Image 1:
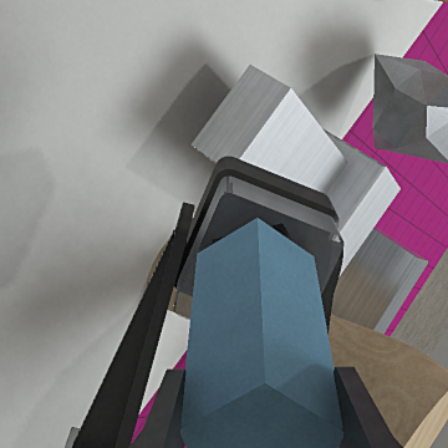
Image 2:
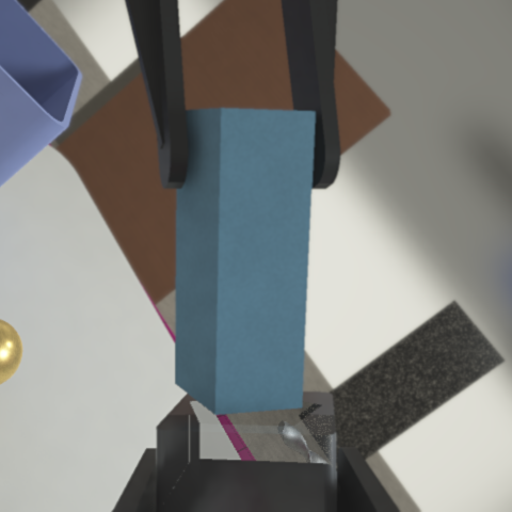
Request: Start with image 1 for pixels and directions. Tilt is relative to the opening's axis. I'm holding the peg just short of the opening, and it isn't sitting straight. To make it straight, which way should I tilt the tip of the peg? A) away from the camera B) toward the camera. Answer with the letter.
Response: A
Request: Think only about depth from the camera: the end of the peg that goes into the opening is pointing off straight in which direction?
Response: Toward the camera
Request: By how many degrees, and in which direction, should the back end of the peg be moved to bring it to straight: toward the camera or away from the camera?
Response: 10°, toward the camera
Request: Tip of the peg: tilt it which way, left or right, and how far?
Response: 2° to the left
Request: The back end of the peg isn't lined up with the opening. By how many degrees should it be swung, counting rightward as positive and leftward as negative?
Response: +2°
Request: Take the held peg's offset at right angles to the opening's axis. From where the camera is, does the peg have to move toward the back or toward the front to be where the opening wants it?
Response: back
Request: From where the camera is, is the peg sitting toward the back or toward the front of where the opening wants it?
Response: front
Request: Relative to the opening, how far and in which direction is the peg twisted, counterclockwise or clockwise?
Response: It's twisted 21° counterclockwise.
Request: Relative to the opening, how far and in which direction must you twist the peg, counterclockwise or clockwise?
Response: Twist it 21° clockwise.
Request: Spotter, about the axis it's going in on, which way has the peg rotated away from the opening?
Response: Counterclockwise
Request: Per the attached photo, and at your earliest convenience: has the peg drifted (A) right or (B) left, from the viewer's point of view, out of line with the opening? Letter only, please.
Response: B
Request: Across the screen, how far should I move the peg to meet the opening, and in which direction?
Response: 0.7 mm to the right
